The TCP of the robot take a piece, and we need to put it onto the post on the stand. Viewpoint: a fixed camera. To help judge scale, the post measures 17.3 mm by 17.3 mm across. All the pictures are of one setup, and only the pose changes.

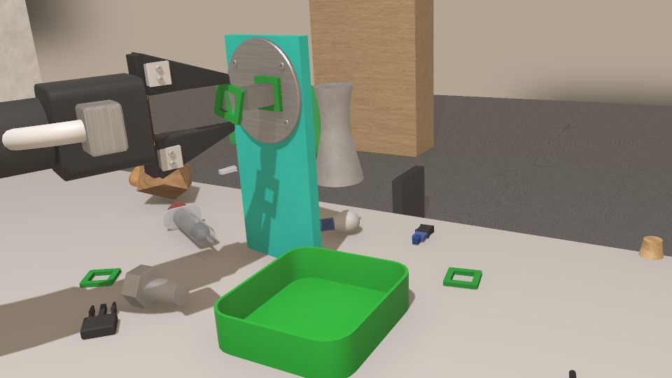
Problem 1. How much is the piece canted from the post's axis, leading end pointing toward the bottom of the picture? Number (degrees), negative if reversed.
+2
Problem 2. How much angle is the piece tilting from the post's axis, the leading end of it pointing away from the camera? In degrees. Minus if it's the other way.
+3
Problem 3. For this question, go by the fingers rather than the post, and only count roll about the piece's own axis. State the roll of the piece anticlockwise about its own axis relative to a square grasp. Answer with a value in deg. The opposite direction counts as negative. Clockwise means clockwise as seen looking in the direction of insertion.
-15
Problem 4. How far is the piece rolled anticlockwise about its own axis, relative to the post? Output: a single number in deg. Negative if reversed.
-15
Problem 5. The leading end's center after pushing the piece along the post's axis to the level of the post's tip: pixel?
[242, 99]
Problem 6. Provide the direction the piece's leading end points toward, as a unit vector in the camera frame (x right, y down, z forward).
[0.62, -0.23, 0.75]

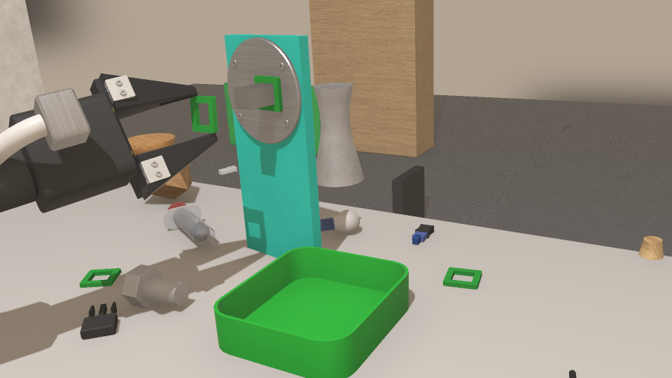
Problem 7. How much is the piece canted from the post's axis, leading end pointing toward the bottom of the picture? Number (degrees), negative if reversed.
+6
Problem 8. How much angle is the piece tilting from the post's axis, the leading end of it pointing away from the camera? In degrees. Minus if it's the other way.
+1
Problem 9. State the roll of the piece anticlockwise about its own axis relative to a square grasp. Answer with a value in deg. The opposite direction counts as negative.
-25
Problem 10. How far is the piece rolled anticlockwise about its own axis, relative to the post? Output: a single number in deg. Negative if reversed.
+3
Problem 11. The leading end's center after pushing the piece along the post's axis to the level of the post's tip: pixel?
[233, 107]
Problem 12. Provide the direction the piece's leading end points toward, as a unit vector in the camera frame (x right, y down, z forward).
[0.66, -0.18, 0.73]

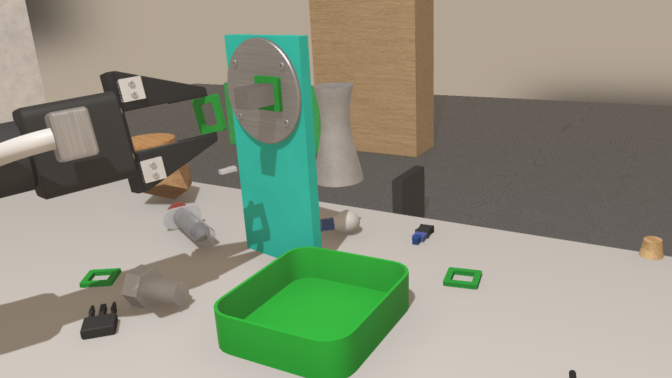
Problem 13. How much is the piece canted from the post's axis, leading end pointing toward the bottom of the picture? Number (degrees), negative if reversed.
0
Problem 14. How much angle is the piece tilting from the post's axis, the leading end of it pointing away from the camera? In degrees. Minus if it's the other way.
+5
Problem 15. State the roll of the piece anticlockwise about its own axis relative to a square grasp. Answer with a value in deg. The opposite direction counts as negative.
+2
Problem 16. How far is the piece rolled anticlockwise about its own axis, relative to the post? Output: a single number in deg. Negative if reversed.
+13
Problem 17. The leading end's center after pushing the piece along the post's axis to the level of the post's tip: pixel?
[234, 108]
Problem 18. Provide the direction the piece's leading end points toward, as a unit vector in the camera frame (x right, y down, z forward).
[0.59, -0.27, 0.76]

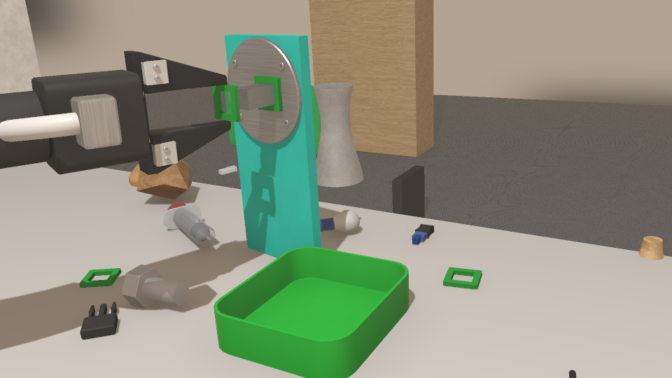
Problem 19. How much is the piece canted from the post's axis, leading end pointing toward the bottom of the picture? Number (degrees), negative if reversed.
+2
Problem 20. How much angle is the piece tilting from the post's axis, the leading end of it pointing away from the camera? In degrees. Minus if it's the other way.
-1
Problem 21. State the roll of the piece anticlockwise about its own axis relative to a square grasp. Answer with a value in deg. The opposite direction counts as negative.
0
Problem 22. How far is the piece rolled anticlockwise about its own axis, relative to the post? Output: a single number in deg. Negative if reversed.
0
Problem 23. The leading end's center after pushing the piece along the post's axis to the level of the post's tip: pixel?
[239, 99]
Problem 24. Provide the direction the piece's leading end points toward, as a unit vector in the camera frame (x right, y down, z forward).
[0.68, -0.24, 0.69]

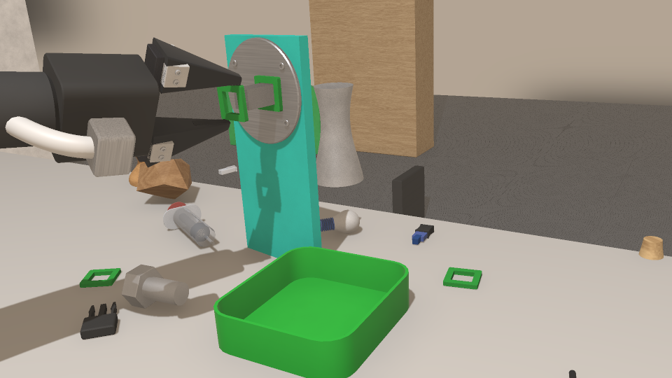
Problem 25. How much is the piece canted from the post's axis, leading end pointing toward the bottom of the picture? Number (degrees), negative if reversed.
-3
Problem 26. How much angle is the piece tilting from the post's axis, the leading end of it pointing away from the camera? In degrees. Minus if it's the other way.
+1
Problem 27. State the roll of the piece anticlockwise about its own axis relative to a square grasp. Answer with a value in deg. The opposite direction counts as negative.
+28
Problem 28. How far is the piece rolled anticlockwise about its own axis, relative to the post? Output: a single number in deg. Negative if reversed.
0
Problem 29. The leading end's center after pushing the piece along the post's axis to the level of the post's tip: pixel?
[244, 99]
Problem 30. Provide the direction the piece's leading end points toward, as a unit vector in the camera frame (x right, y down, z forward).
[0.64, -0.32, 0.70]

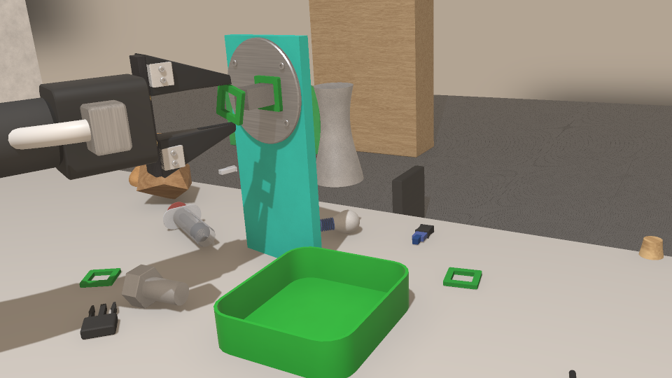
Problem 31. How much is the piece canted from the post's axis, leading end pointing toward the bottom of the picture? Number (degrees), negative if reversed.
-1
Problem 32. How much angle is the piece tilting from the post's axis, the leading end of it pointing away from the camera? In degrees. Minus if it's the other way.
+1
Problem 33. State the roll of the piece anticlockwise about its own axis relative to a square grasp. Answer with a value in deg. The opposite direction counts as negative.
-16
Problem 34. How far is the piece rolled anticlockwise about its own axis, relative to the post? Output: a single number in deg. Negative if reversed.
-16
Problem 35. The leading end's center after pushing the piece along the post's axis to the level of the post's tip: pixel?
[238, 101]
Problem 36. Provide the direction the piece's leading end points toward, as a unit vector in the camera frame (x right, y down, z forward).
[0.64, -0.28, 0.71]

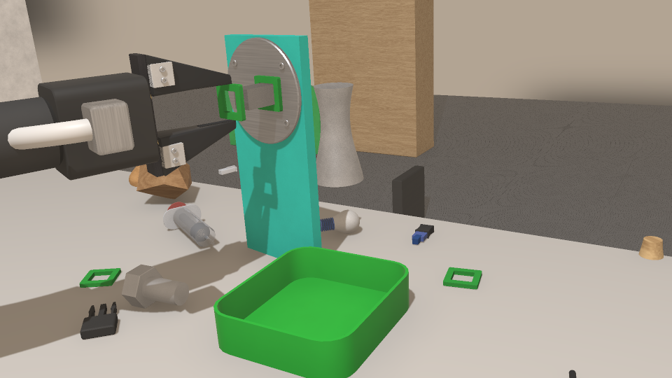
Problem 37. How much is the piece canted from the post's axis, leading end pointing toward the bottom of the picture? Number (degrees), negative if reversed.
0
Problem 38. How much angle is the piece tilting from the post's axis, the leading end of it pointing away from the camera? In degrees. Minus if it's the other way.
0
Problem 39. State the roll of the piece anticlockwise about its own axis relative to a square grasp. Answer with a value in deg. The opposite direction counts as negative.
0
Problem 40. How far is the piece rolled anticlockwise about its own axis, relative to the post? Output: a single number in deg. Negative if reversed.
0
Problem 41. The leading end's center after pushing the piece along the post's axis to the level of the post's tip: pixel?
[241, 99]
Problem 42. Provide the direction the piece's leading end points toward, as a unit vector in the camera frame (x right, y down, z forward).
[0.66, -0.28, 0.70]

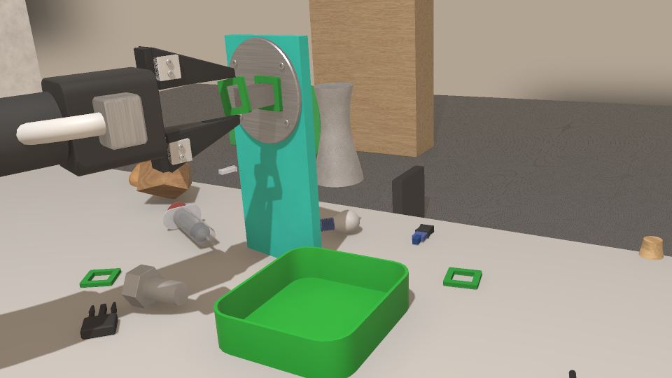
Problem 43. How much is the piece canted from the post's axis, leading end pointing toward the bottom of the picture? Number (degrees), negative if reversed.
-1
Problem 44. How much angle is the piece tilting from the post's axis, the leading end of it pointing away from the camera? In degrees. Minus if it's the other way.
+3
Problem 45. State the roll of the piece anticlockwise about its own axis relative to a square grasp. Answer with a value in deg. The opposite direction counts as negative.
+11
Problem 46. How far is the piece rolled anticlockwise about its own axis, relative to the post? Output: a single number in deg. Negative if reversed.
+11
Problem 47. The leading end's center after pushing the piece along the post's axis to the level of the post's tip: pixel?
[243, 94]
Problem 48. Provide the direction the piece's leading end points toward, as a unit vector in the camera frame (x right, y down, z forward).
[0.62, -0.28, 0.73]
